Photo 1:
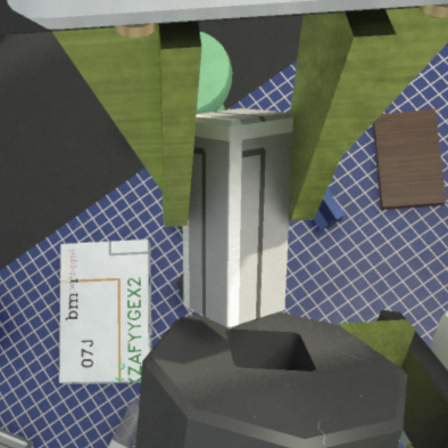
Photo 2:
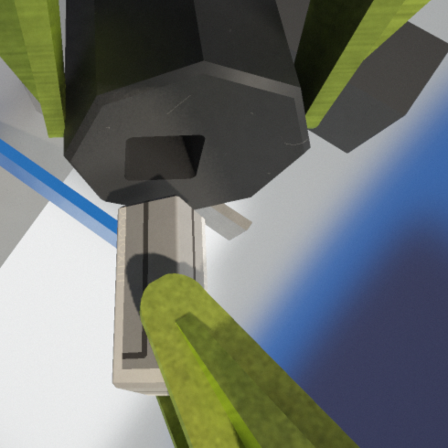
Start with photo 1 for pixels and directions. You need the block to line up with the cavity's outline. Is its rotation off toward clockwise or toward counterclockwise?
It's off toward counterclockwise.
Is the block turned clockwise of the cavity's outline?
No.
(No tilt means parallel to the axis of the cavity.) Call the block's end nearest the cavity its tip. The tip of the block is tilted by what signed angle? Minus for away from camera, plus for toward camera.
+2.6°
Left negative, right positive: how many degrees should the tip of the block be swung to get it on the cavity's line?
-6.5°
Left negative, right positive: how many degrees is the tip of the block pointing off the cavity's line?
6.5°
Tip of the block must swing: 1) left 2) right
1
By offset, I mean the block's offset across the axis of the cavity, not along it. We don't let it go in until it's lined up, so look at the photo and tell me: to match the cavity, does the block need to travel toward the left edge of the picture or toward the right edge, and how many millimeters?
Toward the right edge, 7.9 mm
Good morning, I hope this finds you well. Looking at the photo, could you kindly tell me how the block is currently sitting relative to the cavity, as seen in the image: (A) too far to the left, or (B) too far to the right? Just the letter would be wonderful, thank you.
A
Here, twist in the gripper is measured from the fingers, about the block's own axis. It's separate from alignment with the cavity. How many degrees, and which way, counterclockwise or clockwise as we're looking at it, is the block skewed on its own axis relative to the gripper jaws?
31.6 degrees counterclockwise
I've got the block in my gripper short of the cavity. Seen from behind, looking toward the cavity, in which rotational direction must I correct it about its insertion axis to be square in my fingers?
Clockwise
